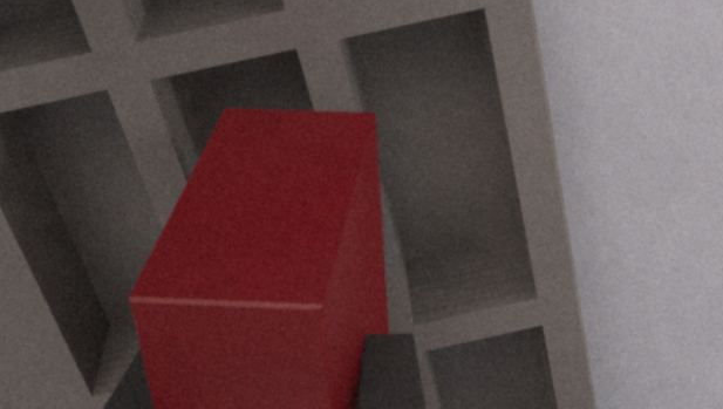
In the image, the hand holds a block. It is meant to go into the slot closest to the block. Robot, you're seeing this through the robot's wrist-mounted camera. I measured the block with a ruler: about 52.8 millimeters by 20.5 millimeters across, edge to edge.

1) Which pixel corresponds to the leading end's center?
(316, 262)

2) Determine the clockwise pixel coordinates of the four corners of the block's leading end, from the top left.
(225, 106), (376, 110), (393, 394), (267, 388)

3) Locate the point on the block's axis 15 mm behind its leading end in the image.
(295, 332)

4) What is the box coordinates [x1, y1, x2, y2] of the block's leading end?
[225, 106, 393, 394]

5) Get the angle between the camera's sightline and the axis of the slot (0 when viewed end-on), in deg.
34

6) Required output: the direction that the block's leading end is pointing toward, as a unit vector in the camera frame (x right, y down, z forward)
[0.07, -0.52, 0.85]

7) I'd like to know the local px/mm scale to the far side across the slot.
5.4

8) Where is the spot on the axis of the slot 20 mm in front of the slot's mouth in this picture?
(268, 298)

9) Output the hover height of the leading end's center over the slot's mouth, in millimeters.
9

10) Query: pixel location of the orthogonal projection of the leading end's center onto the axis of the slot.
(271, 252)

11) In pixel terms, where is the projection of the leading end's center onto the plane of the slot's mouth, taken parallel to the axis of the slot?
(316, 227)

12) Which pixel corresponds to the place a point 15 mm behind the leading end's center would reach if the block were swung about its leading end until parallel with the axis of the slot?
(316, 328)

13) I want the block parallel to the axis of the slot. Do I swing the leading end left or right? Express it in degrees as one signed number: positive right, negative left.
-11

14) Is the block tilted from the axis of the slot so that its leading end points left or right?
right

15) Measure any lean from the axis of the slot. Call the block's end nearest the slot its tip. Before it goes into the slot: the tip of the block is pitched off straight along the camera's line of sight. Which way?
Toward the lens

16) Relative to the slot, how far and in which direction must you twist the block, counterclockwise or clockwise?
Twist it 10° counterclockwise.

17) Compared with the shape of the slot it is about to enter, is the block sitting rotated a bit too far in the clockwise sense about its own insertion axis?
Yes

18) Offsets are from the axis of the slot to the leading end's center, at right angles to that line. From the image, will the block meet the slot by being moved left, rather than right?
Yes

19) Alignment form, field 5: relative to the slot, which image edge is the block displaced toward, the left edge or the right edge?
Right edge

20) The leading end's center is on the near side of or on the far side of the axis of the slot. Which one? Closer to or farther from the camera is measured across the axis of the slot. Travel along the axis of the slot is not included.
far side

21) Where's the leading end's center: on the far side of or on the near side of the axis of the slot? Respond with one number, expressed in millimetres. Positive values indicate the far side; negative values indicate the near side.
2
